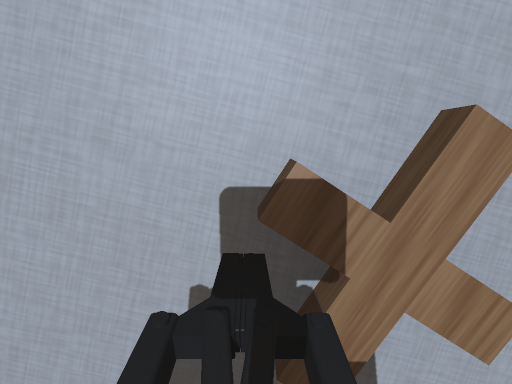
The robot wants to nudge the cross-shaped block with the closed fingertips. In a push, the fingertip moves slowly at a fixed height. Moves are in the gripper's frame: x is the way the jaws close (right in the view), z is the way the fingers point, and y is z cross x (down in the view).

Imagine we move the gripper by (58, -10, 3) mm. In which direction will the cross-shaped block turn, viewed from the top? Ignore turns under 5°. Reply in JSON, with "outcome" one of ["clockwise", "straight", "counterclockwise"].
{"outcome": "clockwise"}

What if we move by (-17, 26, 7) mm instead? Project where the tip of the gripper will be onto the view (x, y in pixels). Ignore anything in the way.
(204, 300)
